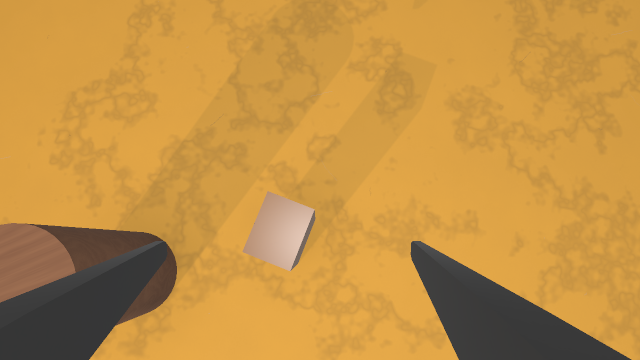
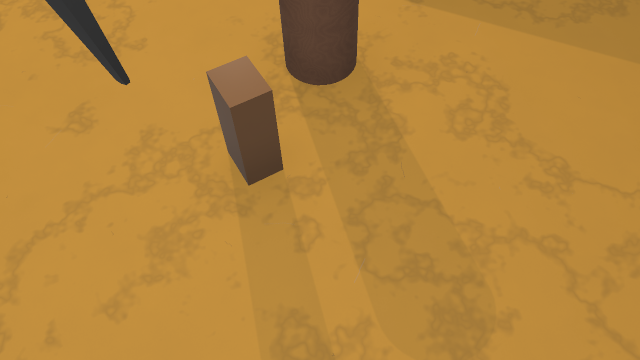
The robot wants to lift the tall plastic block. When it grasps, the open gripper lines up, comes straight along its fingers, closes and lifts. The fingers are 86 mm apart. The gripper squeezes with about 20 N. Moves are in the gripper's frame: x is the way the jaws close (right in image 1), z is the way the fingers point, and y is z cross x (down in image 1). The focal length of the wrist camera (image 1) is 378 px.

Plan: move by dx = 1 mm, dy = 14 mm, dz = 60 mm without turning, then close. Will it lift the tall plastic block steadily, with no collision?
Yes
